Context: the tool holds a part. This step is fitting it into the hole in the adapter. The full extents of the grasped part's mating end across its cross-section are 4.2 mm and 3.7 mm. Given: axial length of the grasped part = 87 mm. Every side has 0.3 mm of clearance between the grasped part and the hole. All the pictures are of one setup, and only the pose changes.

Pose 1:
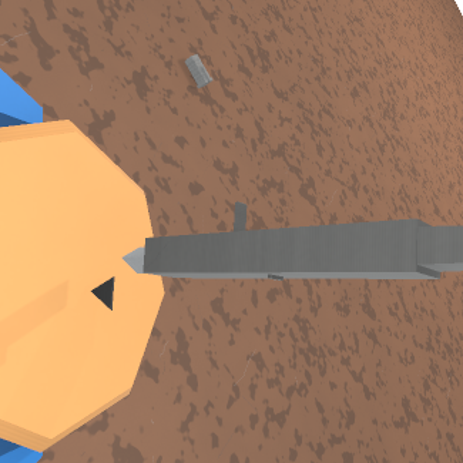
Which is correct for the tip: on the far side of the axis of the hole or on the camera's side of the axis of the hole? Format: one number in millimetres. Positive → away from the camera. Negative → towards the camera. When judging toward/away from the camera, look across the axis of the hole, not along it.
0.9
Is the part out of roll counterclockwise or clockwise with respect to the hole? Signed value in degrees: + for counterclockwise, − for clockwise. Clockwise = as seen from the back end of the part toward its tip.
0.0
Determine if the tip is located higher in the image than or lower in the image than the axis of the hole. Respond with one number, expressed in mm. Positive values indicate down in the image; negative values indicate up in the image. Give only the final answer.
-5.4
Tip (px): (132, 259)
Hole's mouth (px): (105, 292)
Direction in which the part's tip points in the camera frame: [-0.70, 0.02, 0.71]
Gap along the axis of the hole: 5.1 mm

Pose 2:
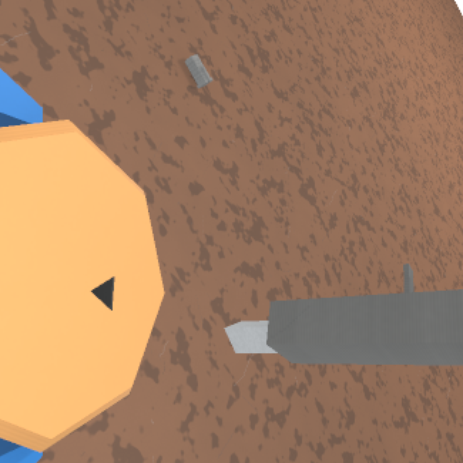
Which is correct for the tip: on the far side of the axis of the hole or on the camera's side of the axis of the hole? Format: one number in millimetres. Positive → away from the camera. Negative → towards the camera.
-2.6
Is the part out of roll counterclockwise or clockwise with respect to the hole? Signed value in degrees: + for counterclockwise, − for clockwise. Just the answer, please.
-17.6
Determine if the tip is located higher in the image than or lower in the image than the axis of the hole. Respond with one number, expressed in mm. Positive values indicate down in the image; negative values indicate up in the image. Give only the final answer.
4.8
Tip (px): (232, 334)
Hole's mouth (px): (105, 292)
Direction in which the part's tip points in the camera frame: [-0.79, 0.10, 0.61]
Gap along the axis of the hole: 26.7 mm

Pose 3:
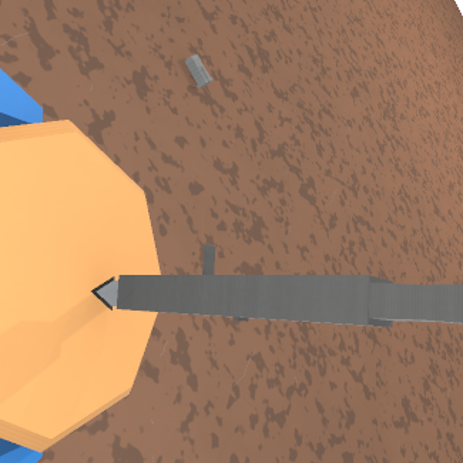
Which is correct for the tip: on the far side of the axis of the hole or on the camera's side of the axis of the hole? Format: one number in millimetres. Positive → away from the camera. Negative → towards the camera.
0.0
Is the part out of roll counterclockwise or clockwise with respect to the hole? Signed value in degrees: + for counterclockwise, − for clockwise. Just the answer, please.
0.0
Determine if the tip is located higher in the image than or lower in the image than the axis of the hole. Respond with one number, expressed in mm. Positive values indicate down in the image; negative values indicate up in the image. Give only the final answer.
0.0
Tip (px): (106, 292)
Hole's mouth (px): (105, 292)
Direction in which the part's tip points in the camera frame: [-0.72, 0.02, 0.69]
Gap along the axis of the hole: 0.2 mm

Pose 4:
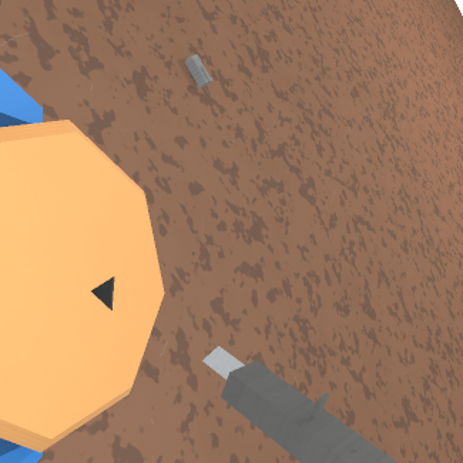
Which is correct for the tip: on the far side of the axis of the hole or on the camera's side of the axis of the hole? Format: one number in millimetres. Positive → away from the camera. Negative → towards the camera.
18.7
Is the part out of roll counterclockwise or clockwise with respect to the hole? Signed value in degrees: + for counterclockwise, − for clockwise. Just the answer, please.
15.1
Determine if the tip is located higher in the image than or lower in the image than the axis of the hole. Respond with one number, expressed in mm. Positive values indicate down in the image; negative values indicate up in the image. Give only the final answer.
9.3
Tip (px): (210, 357)
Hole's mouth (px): (105, 292)
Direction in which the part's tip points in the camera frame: [-0.65, -0.45, 0.61]
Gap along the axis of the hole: 8.5 mm
